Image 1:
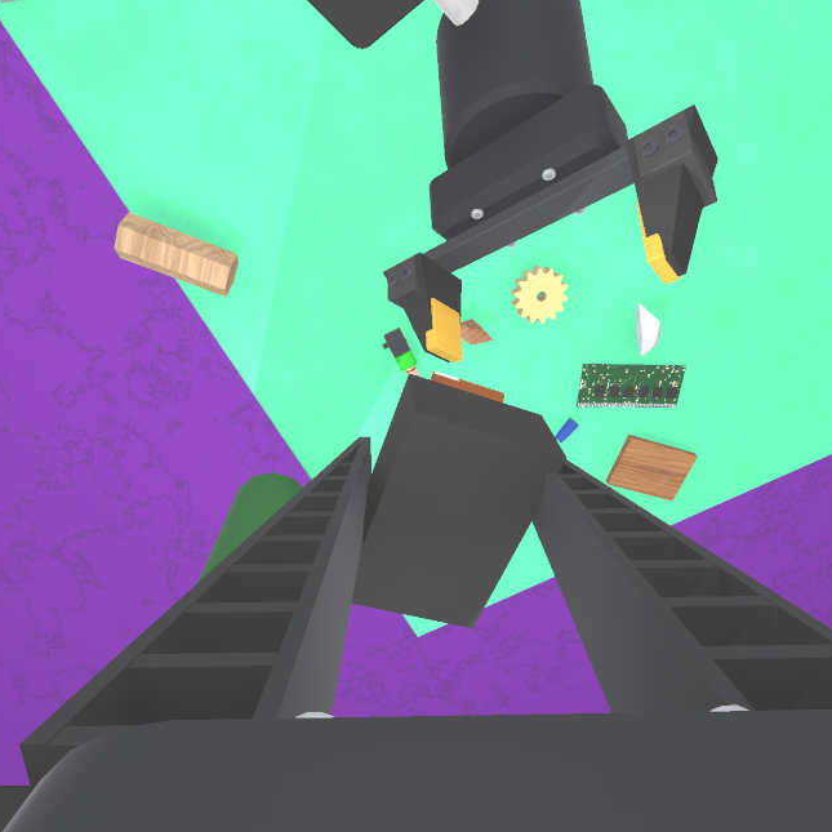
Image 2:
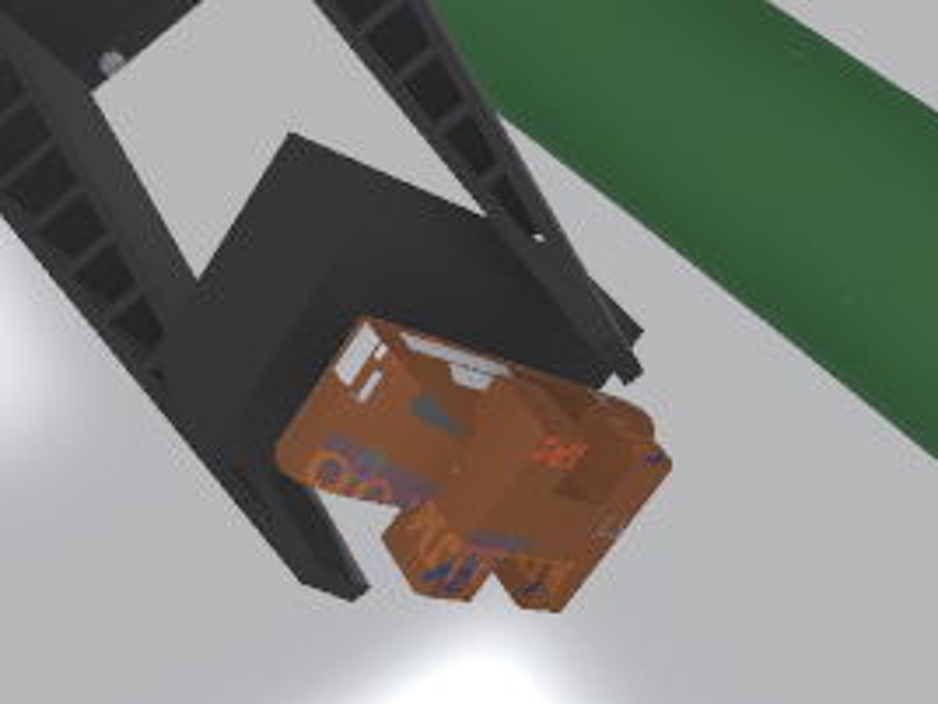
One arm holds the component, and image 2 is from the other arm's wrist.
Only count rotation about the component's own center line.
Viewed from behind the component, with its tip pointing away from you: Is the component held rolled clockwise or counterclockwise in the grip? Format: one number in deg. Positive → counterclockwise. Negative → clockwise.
-20.2

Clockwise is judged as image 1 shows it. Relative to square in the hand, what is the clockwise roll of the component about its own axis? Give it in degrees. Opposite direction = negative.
20.2
